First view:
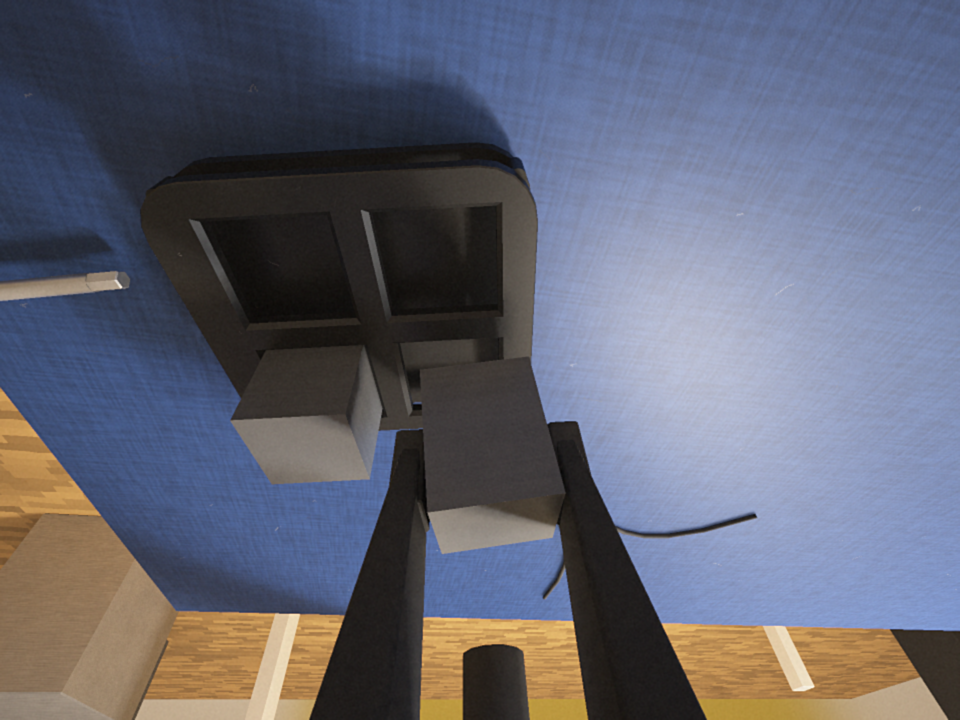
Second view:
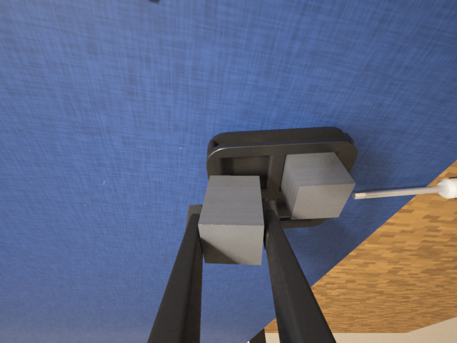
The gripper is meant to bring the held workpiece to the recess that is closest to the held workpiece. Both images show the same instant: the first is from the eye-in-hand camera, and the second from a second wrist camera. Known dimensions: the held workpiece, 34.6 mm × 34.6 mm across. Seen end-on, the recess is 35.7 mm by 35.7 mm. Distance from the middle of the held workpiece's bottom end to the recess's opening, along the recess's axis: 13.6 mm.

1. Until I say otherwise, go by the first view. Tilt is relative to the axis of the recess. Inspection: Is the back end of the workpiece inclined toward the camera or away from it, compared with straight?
The back end is inclined 8° away from the camera.

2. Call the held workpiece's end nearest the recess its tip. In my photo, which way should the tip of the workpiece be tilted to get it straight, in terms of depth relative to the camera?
Away from the camera

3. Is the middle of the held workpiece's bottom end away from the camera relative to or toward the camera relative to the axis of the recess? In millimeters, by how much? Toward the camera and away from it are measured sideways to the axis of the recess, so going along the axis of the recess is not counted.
6.0 mm toward

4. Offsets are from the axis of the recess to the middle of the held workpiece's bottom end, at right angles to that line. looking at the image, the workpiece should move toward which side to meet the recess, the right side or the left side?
the left side
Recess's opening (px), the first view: (452, 379)
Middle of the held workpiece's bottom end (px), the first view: (477, 394)
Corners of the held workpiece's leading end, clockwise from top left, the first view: (419, 369), (529, 356), (524, 415), (432, 427)
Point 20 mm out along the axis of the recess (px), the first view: (451, 420)
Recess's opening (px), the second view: (245, 176)
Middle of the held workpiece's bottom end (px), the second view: (235, 194)
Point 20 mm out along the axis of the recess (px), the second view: (248, 195)
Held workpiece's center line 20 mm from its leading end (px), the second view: (233, 213)
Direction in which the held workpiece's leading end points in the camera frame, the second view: [0.07, -0.55, 0.83]
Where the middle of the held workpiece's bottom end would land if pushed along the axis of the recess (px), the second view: (234, 181)
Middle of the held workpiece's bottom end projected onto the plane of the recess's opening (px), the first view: (476, 367)

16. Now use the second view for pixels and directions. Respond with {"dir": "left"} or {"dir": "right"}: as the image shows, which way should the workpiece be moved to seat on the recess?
{"dir": "right"}

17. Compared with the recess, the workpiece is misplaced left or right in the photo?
Left

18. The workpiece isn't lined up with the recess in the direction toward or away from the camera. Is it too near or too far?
Too far
